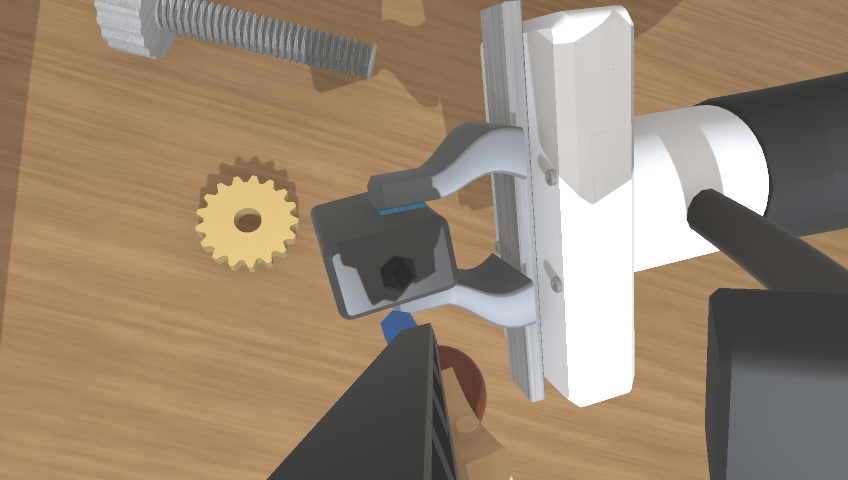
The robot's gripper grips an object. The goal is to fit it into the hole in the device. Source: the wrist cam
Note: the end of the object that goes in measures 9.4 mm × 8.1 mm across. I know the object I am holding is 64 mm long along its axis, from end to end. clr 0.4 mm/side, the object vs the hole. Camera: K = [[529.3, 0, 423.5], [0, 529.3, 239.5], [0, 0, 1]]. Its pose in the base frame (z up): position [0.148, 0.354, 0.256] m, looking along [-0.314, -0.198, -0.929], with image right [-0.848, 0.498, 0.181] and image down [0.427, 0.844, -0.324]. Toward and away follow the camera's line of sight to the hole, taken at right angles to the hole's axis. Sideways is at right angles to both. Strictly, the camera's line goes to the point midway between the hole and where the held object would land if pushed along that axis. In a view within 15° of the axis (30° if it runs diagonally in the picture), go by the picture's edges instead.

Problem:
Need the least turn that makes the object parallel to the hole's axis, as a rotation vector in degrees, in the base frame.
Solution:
[2, 0, -1]
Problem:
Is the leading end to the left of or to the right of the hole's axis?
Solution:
left
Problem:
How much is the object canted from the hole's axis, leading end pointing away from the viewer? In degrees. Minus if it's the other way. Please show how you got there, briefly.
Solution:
If it were straight, the object would be seen about 28° from end-on
It's seen about 30° from end-on
Its rear end leans 30 - 28 = 2° away from the viewer, so its leading end points toward the viewer
So: -2
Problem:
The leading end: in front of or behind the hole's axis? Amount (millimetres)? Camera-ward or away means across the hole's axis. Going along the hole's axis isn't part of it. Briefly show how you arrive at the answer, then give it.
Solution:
Leading end at (396, 324), hole at (398, 273)
Gap along the axis ≈ 11.3 mm
Pushed straight in, it lands at (388, 308)
Its miss has a component of 24.1 px away from the viewer
Scale that way ≈ 3.25 px/mm
Offset = 24.1 / 3.25 = 7.4 mm
So: 7.4 mm behind
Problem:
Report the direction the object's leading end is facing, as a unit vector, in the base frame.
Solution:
[-0.17, -0.57, -0.81]
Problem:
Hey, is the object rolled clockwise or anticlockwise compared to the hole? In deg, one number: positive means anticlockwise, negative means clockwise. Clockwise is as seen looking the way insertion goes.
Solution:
+2
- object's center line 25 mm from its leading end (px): (424, 374)
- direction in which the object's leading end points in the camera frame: [-0.29, -0.29, 0.91]
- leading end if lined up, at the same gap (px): (408, 287)
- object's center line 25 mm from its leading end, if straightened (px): (421, 371)
